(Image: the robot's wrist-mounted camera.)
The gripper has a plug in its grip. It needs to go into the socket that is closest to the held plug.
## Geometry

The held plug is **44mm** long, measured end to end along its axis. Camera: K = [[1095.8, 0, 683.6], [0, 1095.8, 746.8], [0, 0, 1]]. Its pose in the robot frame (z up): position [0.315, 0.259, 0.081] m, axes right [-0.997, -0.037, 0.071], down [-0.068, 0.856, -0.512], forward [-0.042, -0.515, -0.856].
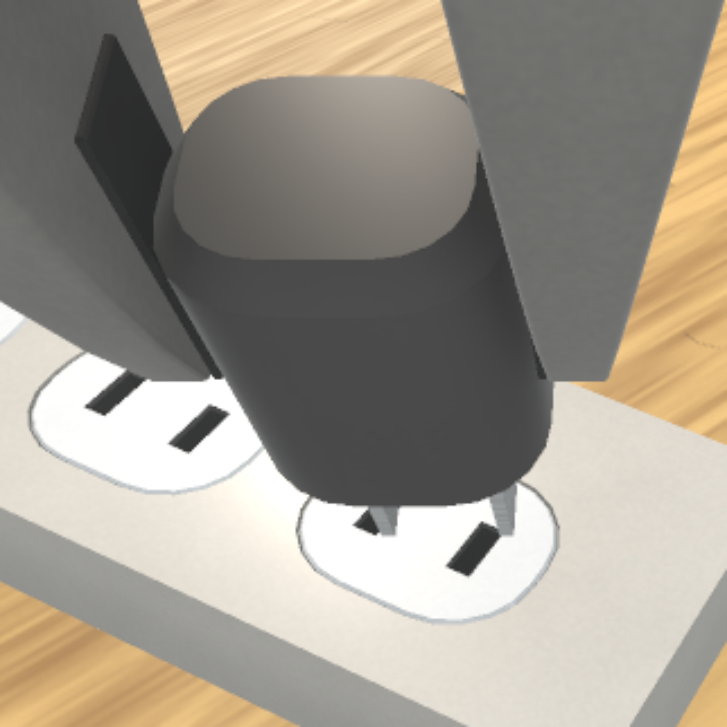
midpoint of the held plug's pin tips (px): (450, 513)
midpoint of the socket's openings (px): (429, 528)
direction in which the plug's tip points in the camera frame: [0.00, 0.37, 0.93]
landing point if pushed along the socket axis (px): (459, 568)

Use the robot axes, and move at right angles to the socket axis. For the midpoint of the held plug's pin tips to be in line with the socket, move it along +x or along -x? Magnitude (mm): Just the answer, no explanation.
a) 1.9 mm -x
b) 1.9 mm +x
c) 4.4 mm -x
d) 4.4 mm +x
d

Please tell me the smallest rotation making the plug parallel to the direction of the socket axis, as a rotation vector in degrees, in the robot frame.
[10, -4, 0]

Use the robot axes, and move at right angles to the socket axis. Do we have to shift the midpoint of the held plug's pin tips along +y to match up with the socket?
no

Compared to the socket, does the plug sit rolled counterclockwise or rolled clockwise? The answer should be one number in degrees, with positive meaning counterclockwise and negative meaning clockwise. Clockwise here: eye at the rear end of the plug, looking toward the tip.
26

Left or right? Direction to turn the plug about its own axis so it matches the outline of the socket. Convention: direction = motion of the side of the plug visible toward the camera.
left

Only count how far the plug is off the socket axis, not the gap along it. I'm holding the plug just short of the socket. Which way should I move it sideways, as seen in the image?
Left.

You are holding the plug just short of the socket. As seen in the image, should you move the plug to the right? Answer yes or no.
No

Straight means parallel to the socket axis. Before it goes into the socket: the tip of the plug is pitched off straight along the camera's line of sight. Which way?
Away from the lens

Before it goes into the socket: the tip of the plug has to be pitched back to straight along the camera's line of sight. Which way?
Toward the lens

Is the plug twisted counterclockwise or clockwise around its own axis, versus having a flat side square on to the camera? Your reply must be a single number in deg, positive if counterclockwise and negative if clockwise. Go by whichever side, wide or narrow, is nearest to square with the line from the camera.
-21

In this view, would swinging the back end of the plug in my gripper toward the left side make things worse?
Yes

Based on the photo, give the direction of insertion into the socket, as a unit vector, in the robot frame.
[0.00, 0.00, -1.00]

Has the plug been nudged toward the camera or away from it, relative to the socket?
Toward it

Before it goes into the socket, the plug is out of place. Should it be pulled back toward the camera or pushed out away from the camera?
Pushed out

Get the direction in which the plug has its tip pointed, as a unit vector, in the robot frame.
[-0.06, -0.17, -0.98]
